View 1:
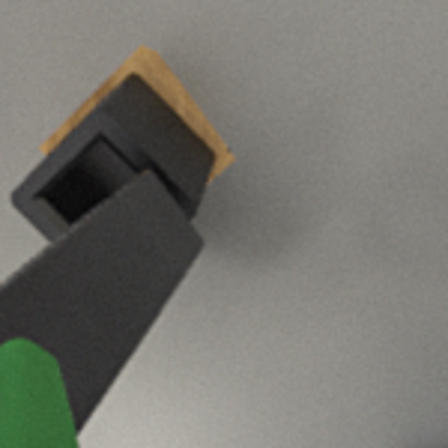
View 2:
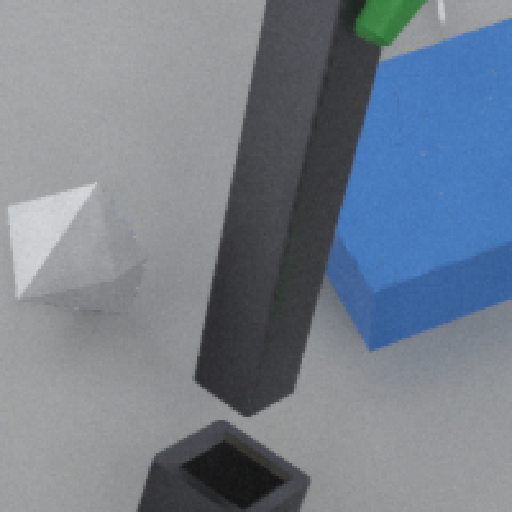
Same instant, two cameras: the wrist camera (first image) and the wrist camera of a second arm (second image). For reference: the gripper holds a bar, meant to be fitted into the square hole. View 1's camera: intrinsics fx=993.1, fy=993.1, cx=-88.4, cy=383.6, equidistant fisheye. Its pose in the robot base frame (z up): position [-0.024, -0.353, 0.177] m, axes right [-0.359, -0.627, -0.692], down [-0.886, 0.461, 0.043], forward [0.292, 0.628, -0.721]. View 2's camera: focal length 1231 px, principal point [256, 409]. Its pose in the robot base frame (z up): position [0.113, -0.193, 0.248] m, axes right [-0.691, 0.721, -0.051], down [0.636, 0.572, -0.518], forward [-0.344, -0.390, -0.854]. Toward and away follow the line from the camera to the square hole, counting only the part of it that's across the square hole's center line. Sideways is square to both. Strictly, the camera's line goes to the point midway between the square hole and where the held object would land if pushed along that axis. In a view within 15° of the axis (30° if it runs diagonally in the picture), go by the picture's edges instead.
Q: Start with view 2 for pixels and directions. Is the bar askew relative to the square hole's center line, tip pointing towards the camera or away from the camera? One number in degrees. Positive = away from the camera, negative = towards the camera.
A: 5

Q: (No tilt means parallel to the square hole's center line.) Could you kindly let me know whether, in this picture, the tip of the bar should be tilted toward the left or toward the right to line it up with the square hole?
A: The tip should be tilted toward the left.

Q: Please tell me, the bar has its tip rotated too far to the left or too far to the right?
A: Too far to the right.

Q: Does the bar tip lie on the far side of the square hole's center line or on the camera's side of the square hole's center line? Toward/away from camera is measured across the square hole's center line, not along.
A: far side
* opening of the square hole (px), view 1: [101, 204]
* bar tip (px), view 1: [141, 233]
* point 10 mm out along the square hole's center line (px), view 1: [89, 223]
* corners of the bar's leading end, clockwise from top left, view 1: [76, 221], [148, 166], [207, 246], [133, 297]
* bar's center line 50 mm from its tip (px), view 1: [39, 340]
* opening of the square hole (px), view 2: [233, 468]
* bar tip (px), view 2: [244, 385]
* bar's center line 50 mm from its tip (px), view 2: [295, 156]
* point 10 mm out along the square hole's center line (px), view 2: [247, 428]
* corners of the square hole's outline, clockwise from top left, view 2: [179, 461], [226, 435], [286, 475], [242, 504]
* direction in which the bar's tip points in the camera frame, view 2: [-0.18, 0.78, 0.60]
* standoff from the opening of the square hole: 13.8 mm
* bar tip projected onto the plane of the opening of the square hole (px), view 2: [225, 440]
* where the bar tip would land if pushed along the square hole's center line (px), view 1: [155, 205]

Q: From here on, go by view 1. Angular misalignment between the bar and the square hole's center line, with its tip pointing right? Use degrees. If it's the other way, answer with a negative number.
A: 6

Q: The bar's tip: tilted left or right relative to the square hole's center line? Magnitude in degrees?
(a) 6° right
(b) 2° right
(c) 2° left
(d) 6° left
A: a
